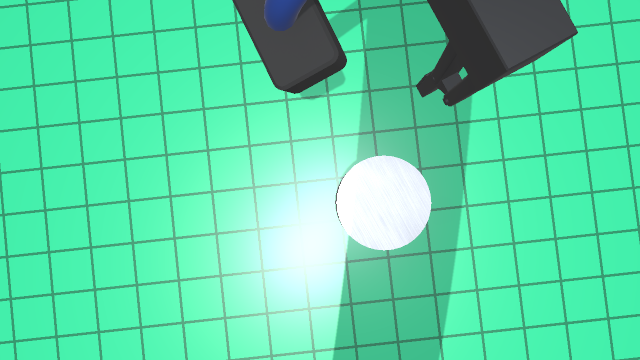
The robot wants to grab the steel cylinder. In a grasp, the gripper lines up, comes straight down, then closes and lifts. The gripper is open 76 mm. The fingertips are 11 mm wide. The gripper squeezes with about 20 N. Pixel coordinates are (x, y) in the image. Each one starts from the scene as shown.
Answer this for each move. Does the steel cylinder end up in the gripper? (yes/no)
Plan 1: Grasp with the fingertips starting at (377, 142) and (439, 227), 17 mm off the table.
no
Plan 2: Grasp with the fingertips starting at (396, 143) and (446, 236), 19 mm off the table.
no
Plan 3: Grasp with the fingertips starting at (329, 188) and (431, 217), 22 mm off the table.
yes
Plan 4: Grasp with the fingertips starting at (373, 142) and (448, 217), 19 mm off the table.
no
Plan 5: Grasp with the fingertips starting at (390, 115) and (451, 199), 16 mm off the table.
no
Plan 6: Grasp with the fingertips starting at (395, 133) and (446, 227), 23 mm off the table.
no
